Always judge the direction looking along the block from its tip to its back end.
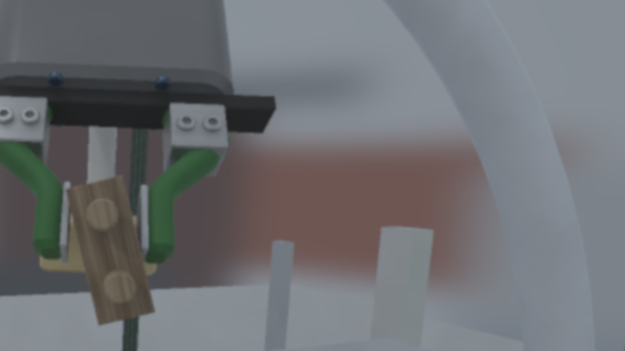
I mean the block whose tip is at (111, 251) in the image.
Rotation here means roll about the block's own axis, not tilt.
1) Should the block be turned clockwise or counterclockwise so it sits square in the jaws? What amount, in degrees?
16 degrees clockwise
